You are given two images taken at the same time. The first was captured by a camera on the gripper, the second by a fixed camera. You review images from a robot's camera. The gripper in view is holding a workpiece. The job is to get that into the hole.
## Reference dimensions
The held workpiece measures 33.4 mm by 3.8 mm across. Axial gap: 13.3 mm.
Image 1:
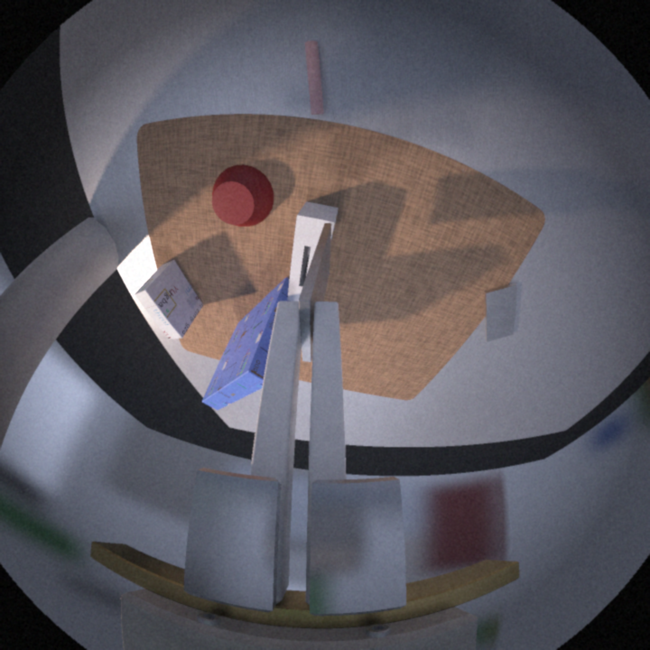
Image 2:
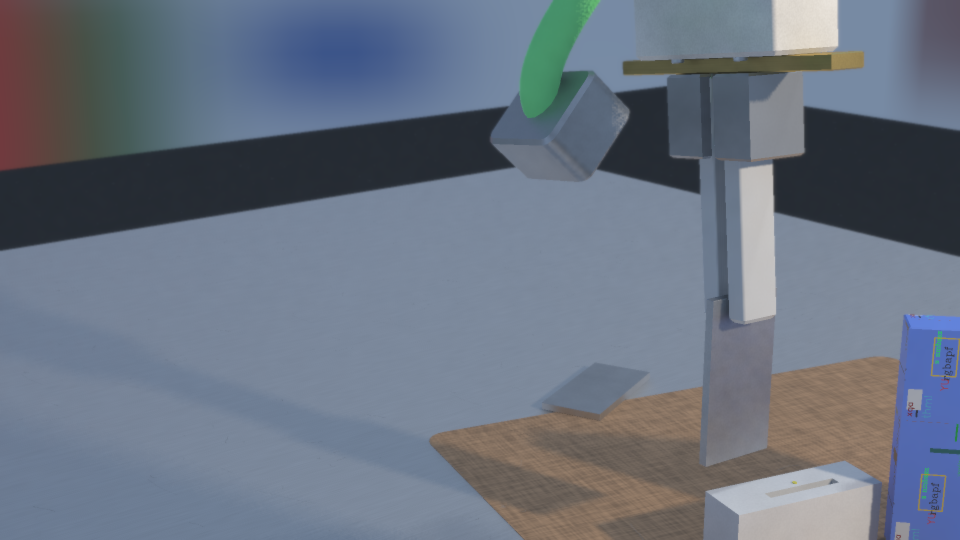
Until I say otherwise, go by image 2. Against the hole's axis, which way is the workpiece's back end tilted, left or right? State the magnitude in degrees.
0°
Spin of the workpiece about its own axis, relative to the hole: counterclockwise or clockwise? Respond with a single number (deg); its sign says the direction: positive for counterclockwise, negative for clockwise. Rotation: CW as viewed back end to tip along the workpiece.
9
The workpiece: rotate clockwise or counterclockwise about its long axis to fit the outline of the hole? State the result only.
Clockwise
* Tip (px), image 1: (327, 249)
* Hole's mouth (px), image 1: (304, 267)
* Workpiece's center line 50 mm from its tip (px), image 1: (313, 303)
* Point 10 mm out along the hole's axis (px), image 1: (301, 275)
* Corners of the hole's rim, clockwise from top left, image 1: (304, 245), (310, 246), (304, 287), (298, 286)
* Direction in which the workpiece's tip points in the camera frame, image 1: [0.13, -0.71, 0.70]
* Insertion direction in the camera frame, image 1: [0.13, -0.71, 0.70]
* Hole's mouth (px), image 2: (802, 487)
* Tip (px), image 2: (733, 456)
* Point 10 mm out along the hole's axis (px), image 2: (803, 465)
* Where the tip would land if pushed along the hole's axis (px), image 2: (731, 486)
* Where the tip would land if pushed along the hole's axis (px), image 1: (329, 239)
